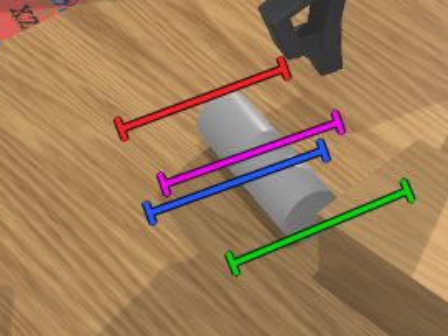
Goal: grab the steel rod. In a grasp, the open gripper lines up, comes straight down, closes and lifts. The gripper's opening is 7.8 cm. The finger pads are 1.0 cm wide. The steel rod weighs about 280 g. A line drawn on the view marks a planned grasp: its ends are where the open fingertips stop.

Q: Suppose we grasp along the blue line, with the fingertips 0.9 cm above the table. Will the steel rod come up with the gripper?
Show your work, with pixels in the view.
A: Open fingertips: (149, 213) and (323, 150)
Way in: clear.
The fingers overlap it by 1.7 cm from their tips.
Width at the pads: 2.4 cm
Once gripped, the pads press on it head-on.
Weight: about 280 g
Center of mass: (265, 164), 0.0 cm horizontally from the middle of where it's gripped
The pads can hold that.
Answer: Yes
